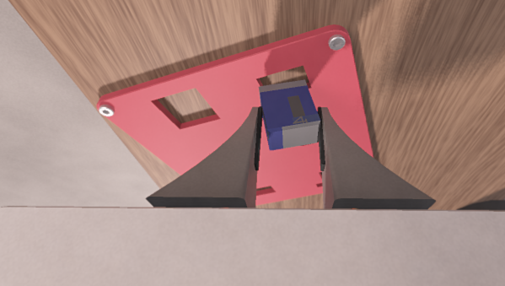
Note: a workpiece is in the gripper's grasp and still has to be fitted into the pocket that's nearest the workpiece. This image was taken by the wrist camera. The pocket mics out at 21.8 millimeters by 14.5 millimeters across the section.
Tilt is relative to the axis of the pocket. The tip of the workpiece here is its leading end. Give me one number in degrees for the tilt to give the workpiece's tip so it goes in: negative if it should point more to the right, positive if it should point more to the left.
-8.6°

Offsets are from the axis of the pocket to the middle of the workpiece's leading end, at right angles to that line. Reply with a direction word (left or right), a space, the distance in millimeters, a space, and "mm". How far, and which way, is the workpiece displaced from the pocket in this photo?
left 1 mm

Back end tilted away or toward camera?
toward

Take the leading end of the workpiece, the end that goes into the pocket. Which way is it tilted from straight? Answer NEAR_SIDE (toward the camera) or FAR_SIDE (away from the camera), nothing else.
FAR_SIDE

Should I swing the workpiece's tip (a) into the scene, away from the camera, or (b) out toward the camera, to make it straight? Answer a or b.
b

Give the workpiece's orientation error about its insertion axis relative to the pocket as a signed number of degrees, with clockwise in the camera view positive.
17.7°

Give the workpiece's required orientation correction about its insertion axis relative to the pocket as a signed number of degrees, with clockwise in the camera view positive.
-17.7°

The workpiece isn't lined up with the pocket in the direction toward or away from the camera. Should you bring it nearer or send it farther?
Nearer

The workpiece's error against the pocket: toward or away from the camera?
Away
